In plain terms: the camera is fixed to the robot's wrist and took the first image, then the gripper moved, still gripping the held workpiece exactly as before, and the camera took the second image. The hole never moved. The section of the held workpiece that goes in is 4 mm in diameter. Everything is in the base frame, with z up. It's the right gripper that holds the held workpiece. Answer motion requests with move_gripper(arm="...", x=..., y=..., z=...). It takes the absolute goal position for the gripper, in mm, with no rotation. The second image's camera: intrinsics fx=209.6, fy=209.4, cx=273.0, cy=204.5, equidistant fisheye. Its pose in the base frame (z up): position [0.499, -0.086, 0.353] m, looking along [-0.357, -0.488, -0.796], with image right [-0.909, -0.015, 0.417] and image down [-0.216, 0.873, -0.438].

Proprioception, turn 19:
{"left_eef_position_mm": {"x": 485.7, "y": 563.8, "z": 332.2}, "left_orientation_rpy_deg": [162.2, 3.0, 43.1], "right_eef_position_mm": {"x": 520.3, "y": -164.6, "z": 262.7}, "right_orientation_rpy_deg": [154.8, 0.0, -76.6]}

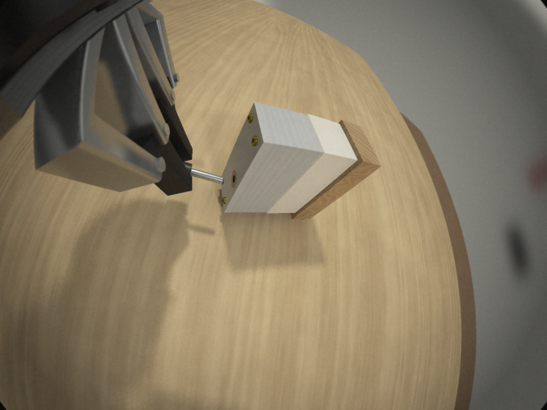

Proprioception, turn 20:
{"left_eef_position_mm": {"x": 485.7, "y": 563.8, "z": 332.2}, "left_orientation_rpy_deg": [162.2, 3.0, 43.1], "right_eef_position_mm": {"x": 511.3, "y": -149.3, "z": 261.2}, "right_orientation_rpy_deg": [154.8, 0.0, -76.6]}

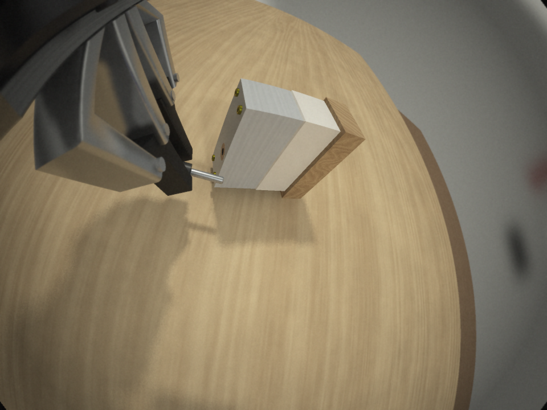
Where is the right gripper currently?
{"x": 511.3, "y": -149.3, "z": 261.2}
